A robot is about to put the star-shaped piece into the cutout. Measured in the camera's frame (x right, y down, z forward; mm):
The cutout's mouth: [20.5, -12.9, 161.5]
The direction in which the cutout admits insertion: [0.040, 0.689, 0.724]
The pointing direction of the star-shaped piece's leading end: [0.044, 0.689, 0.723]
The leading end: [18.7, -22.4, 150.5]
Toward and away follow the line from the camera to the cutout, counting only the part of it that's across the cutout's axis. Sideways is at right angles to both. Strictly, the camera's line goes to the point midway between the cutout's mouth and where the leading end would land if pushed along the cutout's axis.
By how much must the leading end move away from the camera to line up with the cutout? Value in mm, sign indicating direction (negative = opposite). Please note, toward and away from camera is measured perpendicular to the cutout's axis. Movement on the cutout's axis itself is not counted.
0.9

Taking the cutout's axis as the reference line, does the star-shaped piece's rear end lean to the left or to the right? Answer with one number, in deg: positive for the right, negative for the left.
0

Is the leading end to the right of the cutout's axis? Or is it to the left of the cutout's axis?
left
